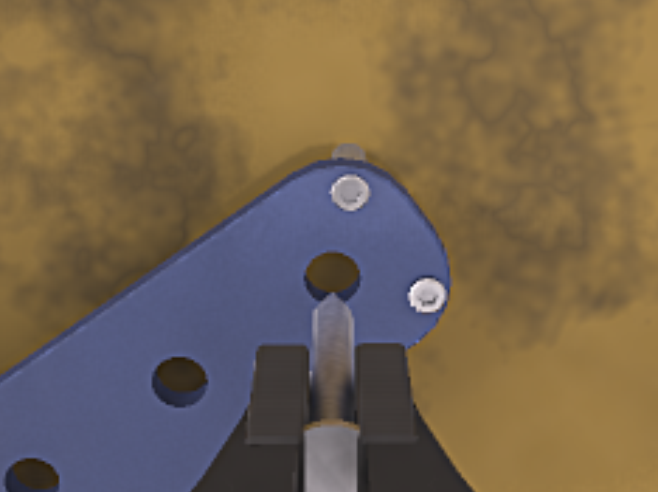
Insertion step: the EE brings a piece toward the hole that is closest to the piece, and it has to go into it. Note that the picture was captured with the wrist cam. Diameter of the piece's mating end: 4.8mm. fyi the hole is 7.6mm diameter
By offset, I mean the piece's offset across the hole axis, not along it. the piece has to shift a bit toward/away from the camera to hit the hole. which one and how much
away, 1 mm
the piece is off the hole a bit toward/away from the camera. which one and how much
toward, 1 mm
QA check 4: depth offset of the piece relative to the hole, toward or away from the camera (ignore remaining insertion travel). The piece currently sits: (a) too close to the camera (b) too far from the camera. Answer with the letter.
a
